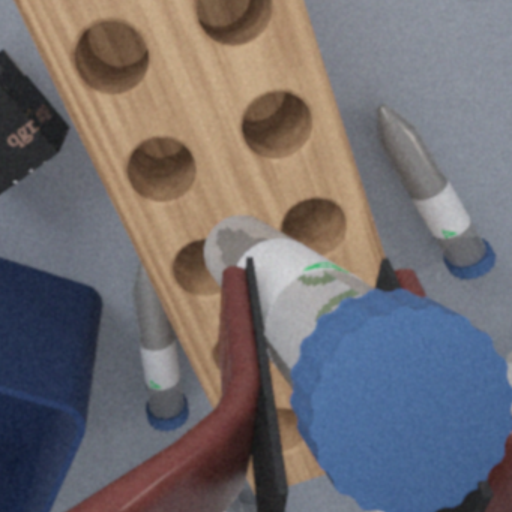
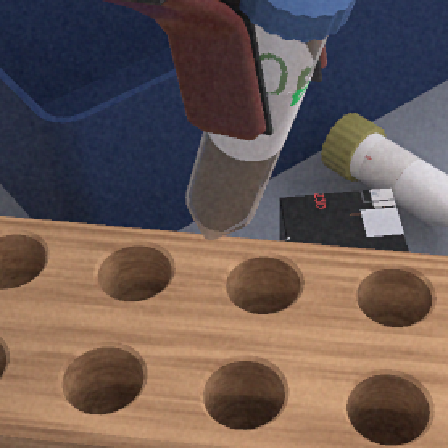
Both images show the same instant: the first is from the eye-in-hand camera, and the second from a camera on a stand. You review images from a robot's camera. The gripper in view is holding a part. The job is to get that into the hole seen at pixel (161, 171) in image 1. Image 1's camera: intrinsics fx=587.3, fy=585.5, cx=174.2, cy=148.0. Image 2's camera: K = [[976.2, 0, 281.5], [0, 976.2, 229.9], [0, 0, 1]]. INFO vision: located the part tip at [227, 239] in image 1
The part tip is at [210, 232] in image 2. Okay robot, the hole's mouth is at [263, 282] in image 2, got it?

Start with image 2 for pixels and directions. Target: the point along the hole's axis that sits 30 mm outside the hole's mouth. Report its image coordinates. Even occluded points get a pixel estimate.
[261, 193]
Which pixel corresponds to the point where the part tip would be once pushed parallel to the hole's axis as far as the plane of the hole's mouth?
[216, 314]
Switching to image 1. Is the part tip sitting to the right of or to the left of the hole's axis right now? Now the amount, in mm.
Right, 13.0 mm
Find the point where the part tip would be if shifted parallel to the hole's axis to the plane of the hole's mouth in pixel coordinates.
[214, 187]
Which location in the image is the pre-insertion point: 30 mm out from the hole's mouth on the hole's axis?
[163, 225]
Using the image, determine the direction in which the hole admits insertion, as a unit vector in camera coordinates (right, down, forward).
[-0.03, -0.34, 0.94]
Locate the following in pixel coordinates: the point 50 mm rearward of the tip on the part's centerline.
[303, 309]
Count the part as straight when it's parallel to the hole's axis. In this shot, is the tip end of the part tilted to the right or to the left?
It's tilted to the left.
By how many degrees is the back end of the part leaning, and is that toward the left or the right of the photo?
7°, toward the right.
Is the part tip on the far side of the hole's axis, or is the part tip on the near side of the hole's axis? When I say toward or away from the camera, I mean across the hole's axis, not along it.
Far side
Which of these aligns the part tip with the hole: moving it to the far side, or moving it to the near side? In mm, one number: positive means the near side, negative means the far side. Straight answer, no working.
6.6
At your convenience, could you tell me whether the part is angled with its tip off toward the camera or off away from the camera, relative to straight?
Away
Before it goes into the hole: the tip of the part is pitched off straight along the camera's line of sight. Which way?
Away from the lens
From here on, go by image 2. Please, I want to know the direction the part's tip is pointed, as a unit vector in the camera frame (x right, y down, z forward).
[-0.23, 0.49, 0.84]
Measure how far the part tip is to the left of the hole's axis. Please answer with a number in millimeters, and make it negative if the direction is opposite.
11.4
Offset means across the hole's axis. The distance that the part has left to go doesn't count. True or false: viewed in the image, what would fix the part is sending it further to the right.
True
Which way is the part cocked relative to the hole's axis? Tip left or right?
Left
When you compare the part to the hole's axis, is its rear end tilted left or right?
Right
